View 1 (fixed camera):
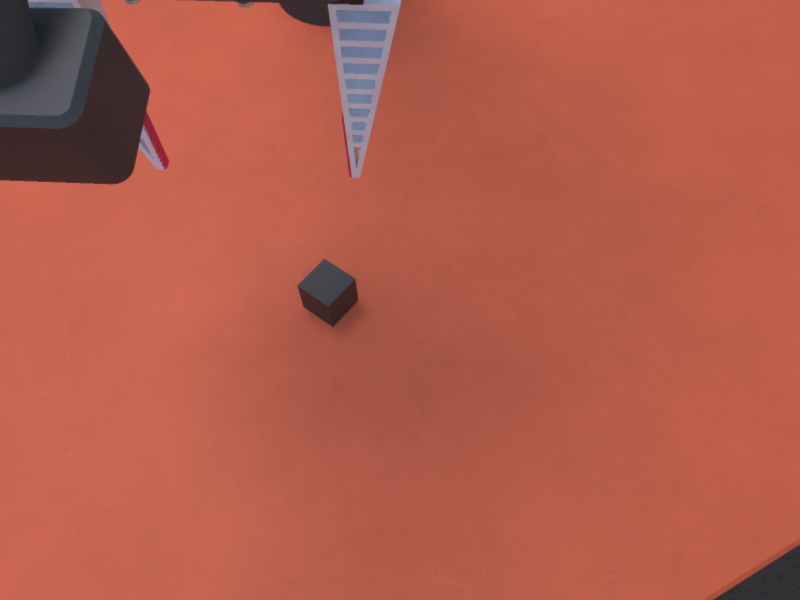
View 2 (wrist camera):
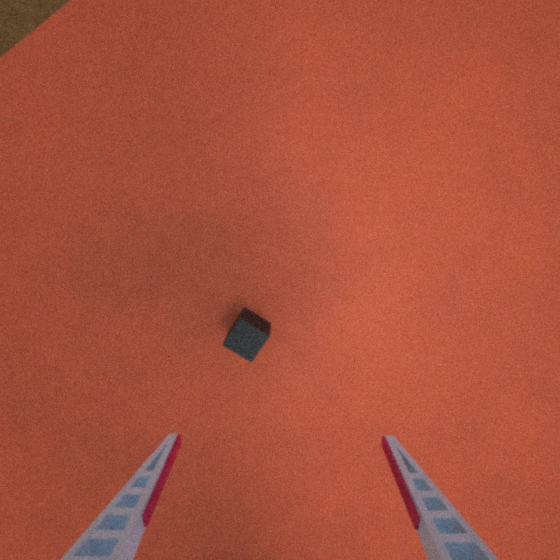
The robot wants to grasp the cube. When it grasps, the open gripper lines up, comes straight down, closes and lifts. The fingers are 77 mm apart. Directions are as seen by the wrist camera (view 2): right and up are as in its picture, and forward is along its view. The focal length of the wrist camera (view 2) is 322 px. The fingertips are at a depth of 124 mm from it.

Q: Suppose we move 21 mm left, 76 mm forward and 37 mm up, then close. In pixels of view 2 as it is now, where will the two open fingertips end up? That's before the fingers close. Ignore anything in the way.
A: (184, 318) and (308, 319)

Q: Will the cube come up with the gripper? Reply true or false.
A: false
